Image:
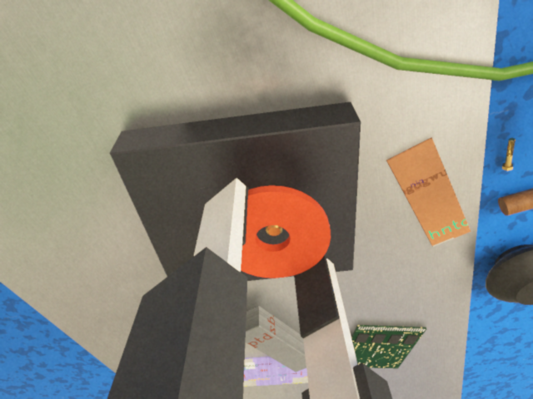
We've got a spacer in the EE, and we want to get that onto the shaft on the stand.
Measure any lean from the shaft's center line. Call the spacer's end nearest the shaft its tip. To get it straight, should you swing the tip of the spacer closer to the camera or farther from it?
closer

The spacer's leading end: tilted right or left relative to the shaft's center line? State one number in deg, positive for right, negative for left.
3

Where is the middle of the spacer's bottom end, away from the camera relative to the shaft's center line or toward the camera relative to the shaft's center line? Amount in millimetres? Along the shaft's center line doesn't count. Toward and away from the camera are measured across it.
2.3 mm toward

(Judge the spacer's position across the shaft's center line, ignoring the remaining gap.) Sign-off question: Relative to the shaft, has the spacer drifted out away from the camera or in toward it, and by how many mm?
In toward the camera, 2.3 mm
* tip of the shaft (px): x=274, y=231
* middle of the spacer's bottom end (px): x=272, y=231
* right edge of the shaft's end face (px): x=280, y=231
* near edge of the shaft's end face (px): x=274, y=227
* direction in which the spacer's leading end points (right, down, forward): [0.03, -0.58, 0.81]
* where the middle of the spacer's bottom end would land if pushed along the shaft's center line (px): x=272, y=228
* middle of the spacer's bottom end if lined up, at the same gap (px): x=274, y=235
